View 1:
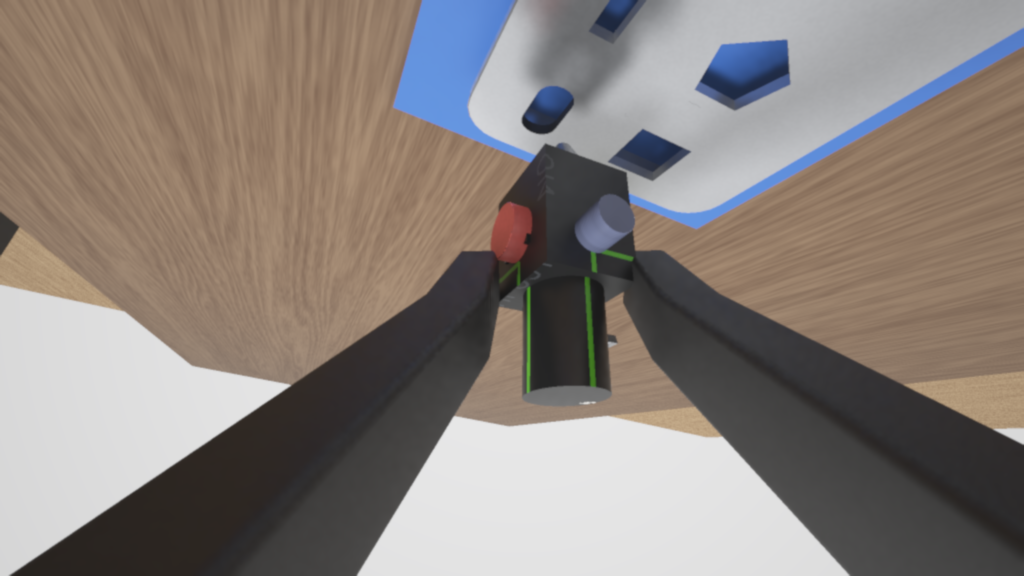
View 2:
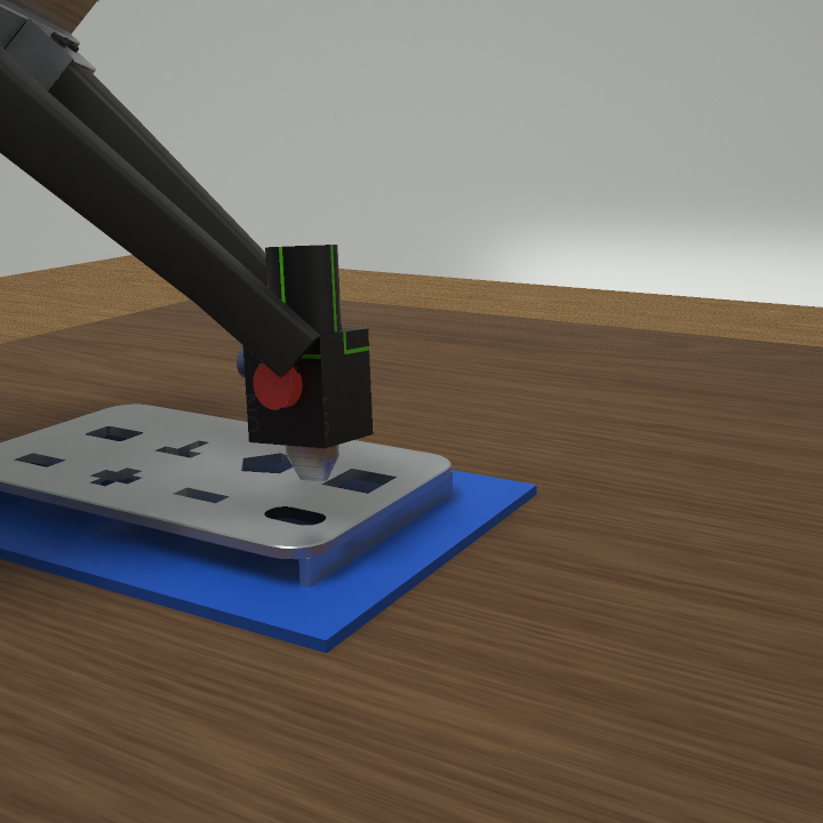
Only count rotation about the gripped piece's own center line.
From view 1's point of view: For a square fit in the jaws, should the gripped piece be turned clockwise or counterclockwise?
counterclockwise

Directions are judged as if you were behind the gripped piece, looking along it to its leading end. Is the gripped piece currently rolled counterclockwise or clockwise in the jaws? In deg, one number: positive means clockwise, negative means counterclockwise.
27.2
